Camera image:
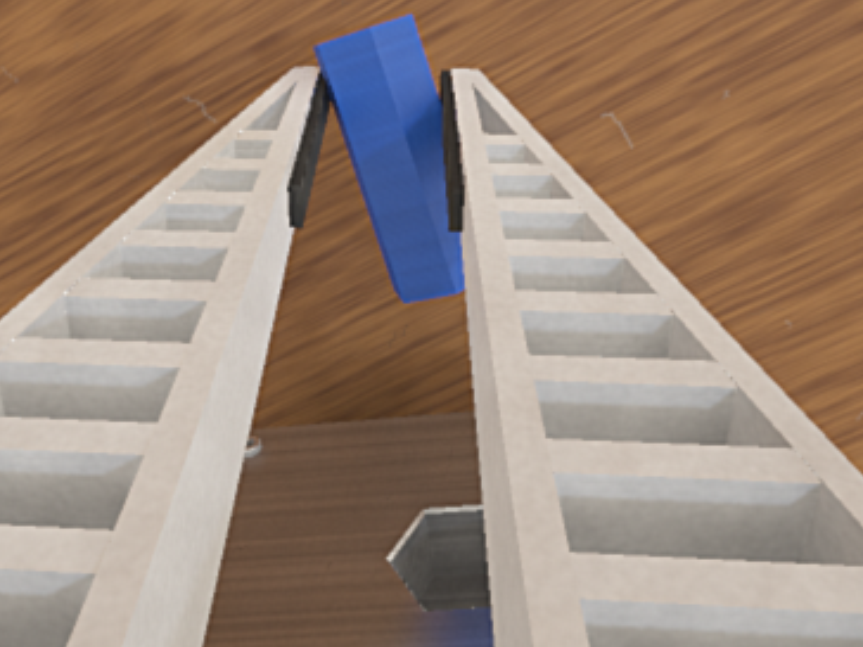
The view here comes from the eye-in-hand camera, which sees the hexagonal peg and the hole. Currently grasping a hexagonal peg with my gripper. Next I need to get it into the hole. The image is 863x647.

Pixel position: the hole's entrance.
[460, 554]
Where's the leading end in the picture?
[443, 280]
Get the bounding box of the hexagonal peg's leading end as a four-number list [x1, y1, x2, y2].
[395, 259, 492, 302]
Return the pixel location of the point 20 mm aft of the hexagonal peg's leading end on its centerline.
[404, 162]
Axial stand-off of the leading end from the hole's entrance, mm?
30 mm
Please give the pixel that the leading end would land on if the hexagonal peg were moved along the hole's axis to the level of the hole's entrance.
[464, 441]
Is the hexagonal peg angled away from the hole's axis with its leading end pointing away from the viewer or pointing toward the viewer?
Toward
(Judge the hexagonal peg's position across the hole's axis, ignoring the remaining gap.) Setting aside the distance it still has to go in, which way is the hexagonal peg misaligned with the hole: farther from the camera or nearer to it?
Farther
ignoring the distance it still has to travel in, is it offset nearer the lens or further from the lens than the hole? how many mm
further from the lens, 24 mm
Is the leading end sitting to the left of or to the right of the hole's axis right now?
Right
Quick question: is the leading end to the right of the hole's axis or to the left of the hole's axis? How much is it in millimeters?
Right, 3 mm
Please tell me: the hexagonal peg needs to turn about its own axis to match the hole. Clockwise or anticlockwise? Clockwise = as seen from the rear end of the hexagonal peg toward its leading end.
Anticlockwise
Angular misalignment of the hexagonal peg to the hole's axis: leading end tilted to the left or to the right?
Right
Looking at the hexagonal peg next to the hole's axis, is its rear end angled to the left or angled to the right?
Left
